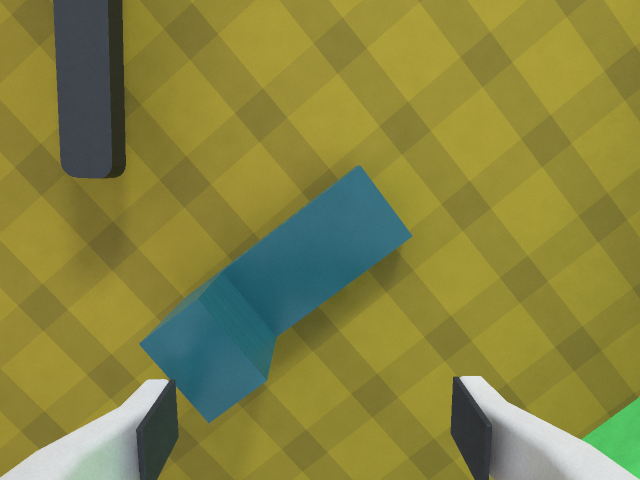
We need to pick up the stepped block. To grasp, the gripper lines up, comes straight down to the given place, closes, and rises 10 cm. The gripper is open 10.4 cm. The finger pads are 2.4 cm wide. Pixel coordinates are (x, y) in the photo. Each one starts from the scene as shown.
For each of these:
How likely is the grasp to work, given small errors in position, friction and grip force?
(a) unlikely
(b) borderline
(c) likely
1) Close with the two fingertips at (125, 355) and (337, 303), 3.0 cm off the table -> c
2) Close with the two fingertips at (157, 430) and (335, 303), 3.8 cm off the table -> c
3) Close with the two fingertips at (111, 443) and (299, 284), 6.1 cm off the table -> c
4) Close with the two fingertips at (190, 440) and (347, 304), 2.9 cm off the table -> b
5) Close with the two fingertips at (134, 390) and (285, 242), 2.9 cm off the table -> c
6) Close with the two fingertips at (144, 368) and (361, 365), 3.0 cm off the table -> a
